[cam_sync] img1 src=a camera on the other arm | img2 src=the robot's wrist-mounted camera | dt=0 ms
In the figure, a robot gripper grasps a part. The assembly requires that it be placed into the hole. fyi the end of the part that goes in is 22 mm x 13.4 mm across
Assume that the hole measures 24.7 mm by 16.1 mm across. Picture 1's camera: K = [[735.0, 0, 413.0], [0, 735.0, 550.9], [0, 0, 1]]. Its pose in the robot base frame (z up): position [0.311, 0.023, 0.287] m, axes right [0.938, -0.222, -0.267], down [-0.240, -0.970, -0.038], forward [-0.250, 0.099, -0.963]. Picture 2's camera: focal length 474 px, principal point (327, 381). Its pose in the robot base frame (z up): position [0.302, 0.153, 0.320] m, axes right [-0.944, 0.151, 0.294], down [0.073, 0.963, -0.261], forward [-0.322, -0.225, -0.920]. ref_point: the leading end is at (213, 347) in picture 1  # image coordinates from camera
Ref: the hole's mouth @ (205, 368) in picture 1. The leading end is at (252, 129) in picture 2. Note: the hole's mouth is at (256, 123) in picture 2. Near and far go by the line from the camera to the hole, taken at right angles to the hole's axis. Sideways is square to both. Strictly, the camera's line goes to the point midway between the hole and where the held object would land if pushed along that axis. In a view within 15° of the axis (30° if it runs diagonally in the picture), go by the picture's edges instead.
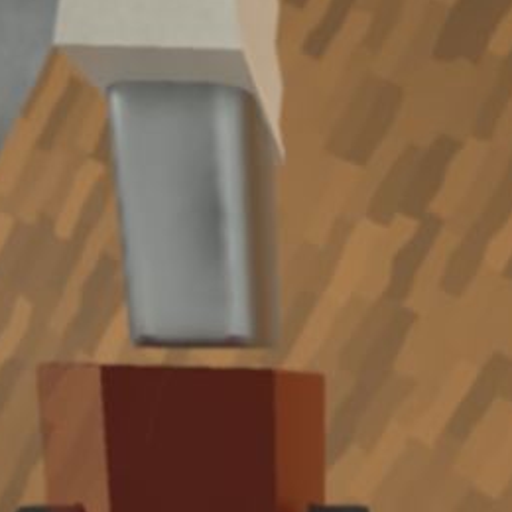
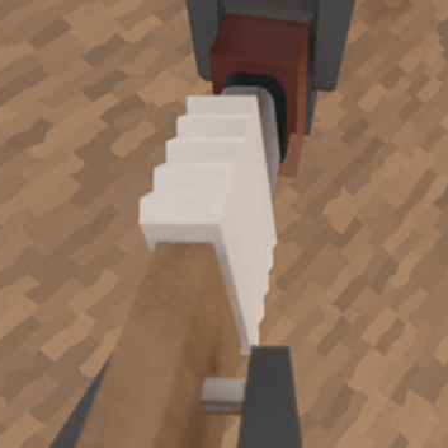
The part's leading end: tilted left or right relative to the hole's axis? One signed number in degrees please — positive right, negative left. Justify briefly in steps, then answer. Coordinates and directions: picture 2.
Leading end at (252, 129)
50 mm back along its center line: (216, 257)
If it were straight, that would be at (211, 264)
The difference has a component of 3.0 px right
At about 5.06 px/mm, that's 3.0 / 5.06 = 0.6 mm
Its tail end leans asin(0.6 / 50) = 1° that way, so its leading end points left
Answer: -1

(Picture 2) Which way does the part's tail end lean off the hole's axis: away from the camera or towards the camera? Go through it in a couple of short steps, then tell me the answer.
Leading end at (252, 129)
50 mm back along its center line: (216, 257)
If it were straight, that would be at (211, 264)
The difference has a component of 7.7 px towards the camera
At about 3.37 px/mm, that's 7.7 / 3.37 = 2.3 mm
Its tail end leans asin(2.3 / 50) = 3° that way, so its leading end points away from the camera
Answer: Towards

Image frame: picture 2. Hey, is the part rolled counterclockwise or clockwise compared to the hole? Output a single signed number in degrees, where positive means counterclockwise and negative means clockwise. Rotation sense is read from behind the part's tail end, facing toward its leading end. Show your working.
Across its leading end, its midline runs from (228, 129) to (275, 129)
Matched to the hole, that would run from (227, 126) to (276, 132)
So it's rolled about 6° counterclockwise
Answer: 6

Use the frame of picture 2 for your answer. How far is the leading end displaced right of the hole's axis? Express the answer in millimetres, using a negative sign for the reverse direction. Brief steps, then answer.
Leading end at (252, 129), hole at (256, 123)
Gap along the axis ≈ 2.2 mm
Pushed straight in, it lands at (253, 124)
Its miss has a component of 2.3 px left
Scale that way ≈ 3.96 px/mm
Offset = 2.3 / 3.96 = 0.6 mm
Answer: -0.6

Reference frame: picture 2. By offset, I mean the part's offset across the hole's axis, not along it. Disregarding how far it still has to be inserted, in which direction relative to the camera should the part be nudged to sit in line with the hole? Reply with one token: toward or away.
toward

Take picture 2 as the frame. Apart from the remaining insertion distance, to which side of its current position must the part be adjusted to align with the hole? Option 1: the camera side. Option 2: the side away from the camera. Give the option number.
1

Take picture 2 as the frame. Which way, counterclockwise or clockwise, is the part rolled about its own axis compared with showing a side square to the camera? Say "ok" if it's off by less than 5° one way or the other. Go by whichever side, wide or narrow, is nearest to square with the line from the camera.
Counterclockwise
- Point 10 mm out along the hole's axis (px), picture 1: (202, 272)
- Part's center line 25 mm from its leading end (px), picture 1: (195, 91)
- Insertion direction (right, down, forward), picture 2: [0.09, -0.84, 0.53]
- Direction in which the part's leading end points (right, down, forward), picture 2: [0.06, -0.82, 0.56]
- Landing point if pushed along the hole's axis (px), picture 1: (214, 368)
